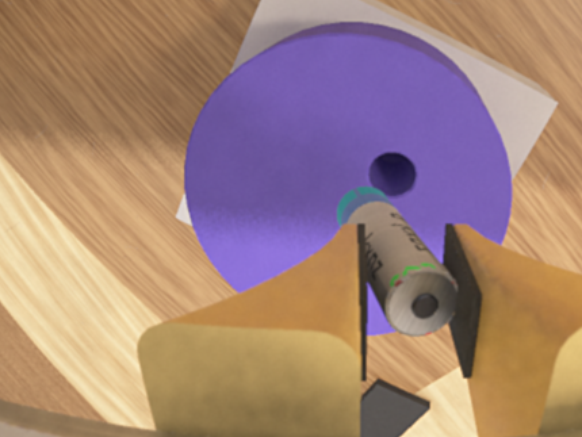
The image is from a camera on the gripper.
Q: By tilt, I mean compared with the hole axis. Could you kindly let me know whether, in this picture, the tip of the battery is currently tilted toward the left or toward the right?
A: The tip is tilted toward the left.

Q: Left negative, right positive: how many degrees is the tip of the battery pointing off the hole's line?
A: -16°

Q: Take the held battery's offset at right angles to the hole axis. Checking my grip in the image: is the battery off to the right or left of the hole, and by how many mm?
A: Left, 6.7 mm

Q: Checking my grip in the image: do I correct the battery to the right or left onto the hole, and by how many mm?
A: Right, 6.7 mm

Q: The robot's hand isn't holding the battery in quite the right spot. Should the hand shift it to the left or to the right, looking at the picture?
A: It should shift it to the right.

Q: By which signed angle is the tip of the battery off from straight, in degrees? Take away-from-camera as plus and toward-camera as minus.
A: +8°

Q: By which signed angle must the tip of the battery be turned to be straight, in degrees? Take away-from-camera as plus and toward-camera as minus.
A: -8°
